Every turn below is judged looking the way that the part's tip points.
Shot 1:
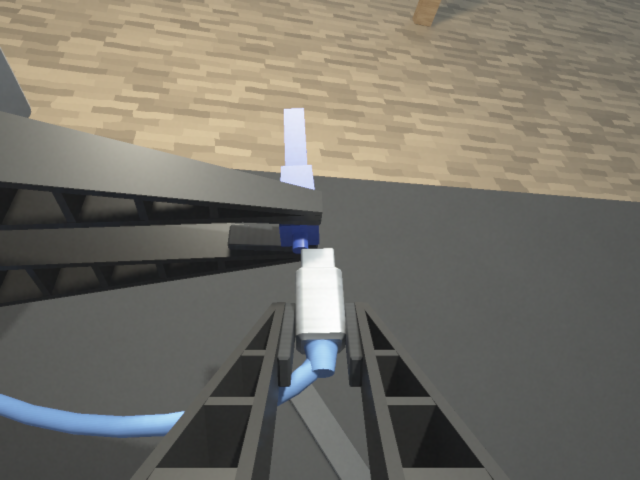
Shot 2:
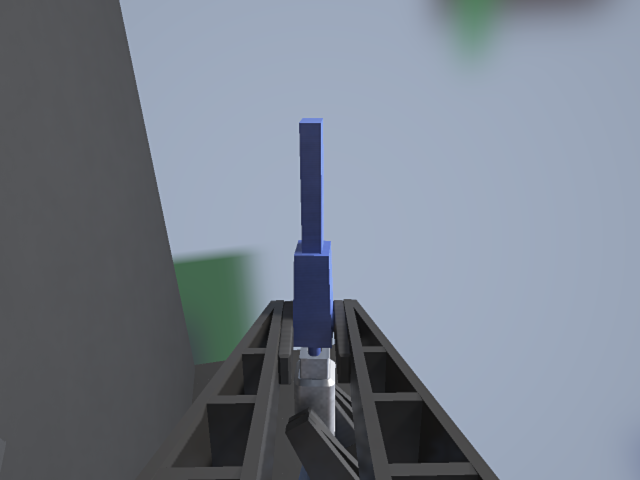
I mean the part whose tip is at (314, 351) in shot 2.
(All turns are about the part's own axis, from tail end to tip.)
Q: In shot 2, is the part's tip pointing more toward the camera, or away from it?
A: Away
